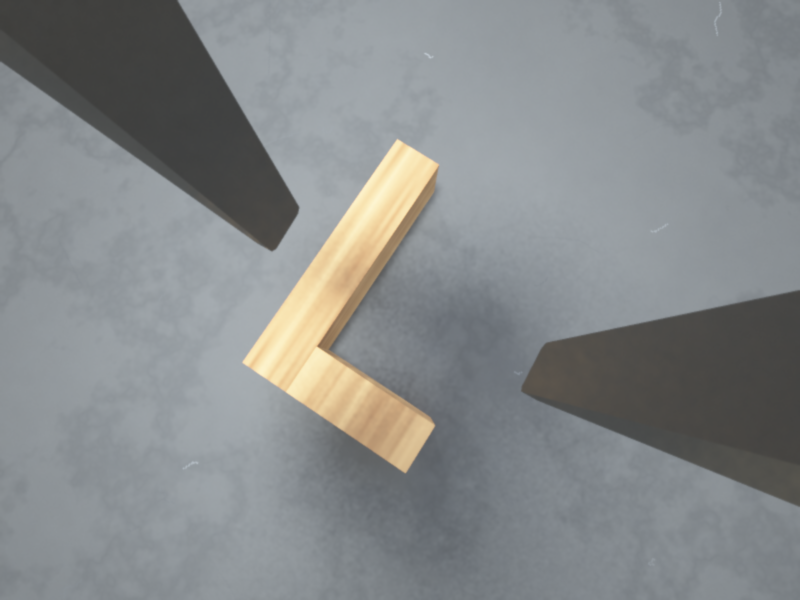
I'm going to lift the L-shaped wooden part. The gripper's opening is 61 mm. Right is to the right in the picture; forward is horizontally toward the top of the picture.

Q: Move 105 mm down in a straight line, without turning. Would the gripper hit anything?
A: Yes
